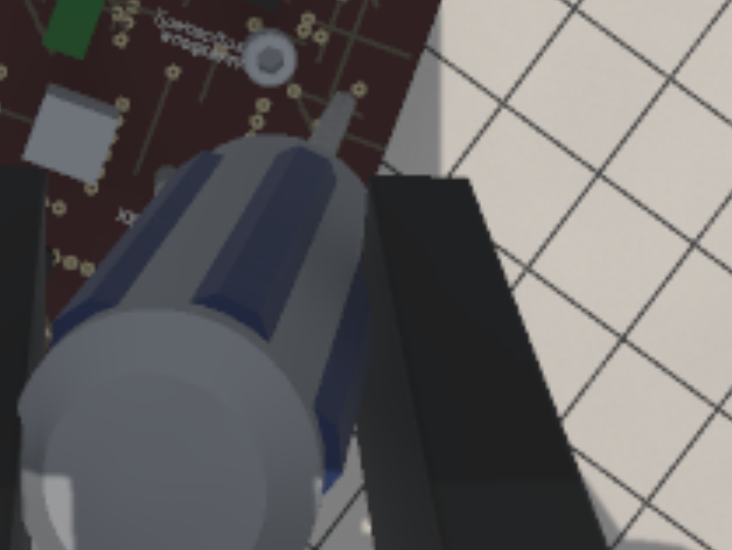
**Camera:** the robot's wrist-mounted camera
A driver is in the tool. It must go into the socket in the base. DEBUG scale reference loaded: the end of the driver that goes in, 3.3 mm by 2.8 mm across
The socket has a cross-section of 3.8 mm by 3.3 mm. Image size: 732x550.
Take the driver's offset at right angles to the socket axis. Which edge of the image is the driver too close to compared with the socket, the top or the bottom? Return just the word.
bottom

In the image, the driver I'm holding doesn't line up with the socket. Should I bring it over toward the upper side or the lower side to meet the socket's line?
upper

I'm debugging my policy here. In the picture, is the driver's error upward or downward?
Downward

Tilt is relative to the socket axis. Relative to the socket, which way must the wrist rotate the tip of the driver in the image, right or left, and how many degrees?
Left, 11 degrees

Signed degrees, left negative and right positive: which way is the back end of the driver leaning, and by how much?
-11°

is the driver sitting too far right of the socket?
yes

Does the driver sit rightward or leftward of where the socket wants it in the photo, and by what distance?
Rightward, 8.7 mm
